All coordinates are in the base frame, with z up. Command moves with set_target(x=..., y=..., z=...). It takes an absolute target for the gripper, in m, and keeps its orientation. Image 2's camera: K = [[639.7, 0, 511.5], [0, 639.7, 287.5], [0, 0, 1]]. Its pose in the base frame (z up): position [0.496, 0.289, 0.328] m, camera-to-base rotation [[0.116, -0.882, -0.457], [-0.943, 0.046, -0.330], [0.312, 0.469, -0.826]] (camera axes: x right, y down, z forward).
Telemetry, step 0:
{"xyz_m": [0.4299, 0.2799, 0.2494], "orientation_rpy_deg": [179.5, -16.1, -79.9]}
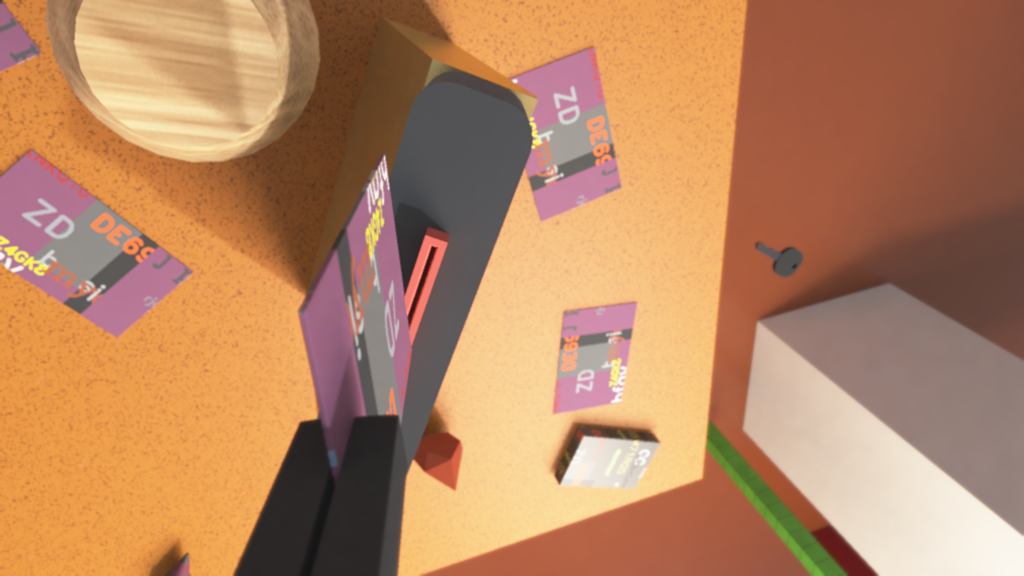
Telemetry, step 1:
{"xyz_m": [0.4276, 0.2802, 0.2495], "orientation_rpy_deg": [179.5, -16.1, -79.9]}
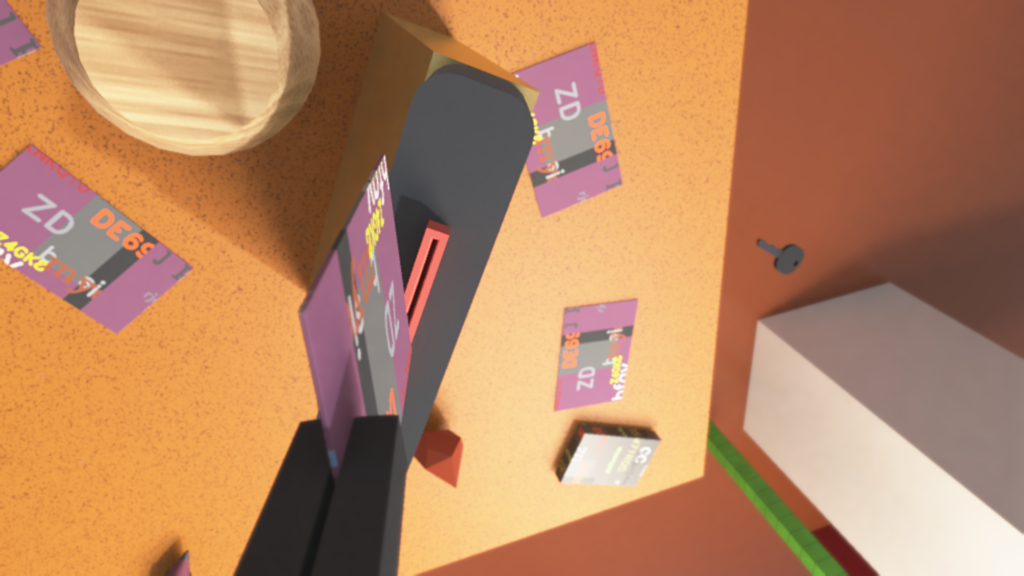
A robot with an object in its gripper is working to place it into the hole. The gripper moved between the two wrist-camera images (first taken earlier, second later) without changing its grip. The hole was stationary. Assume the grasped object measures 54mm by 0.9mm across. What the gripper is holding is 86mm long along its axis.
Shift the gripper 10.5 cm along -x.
set_target(x=0.3226, y=0.2802, z=0.2495)
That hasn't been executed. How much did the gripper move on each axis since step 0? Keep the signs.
[-0.0023, 0.0003, 0.0001]
